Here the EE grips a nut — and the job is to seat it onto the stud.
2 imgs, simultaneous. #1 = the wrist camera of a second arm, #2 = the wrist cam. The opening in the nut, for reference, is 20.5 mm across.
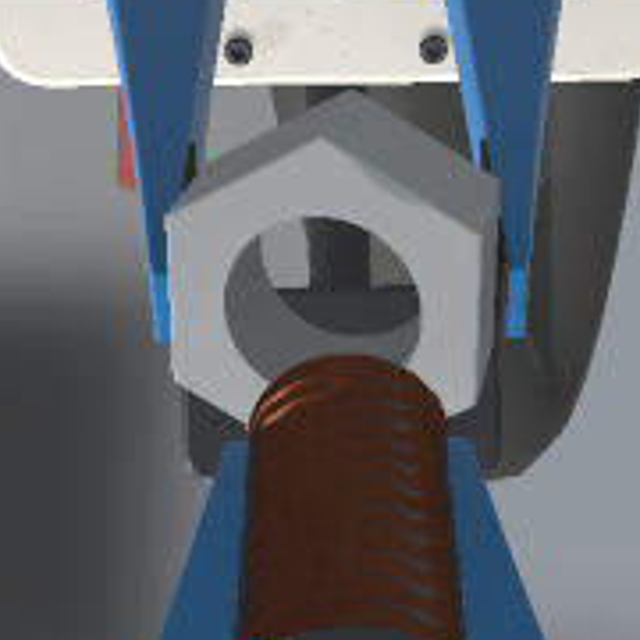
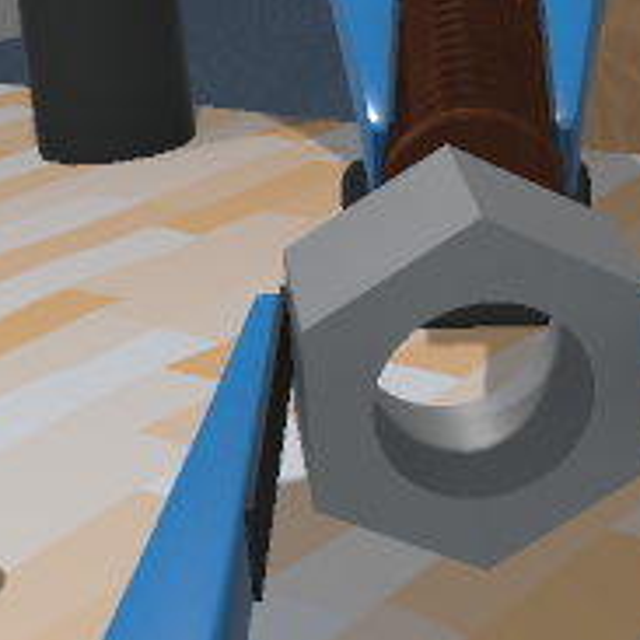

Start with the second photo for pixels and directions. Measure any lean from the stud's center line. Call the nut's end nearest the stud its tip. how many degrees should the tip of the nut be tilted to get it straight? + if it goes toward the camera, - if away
+7°

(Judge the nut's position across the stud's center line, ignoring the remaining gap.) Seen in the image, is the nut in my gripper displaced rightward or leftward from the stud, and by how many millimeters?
Leftward, 2 mm

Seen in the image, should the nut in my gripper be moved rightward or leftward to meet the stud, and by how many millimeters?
Rightward, 2 mm

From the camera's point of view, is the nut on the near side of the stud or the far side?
The far side.

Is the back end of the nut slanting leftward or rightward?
It slants rightward.

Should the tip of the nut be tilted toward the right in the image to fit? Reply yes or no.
yes

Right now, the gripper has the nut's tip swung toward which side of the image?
Left
